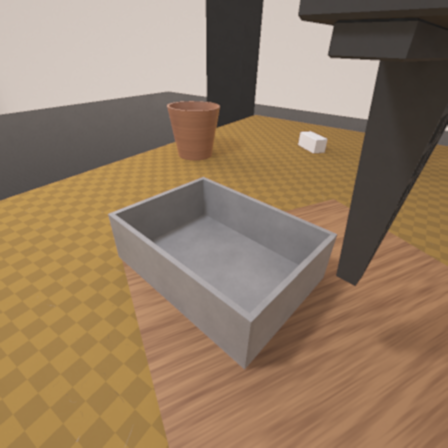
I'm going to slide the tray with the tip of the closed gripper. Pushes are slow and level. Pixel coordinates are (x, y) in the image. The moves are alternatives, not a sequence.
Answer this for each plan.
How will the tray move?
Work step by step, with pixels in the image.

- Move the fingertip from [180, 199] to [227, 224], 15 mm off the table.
Center of mass: [218, 252]
Looking along the push, its line passes 43 mm left of the center of mass.
Pushing on the left turns it clockwise.
Answer: It slides, and turns clockwise by about 15° (seen from above).

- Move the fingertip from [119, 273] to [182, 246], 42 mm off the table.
Center of mass: [218, 252]
Looking along the push, its line passes 1 mm right of the center of mass.
That leaves almost no lever to turn it.
Answer: It slides along with almost no turn.

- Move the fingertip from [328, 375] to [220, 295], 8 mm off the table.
Center of mass: [218, 252]
Looking along the push, its line passes 28 mm left of the center of mass.
Pushing on the left turns it clockwise.
Answer: It slides, and turns clockwise by about 10° (seen from above).

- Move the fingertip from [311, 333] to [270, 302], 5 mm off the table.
Center of mass: [218, 252]
The line of the push goes through the center of mass.
That leaves almost no lever to turn it.
Answer: It slides along with almost no turn.

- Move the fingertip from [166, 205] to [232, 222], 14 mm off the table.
Center of mass: [218, 252]
Looking along the push, its line passes 57 mm left of the center of mass.
Pushing on the left turns it clockwise.
Answer: It slides, and turns clockwise by about 25° (seen from above).
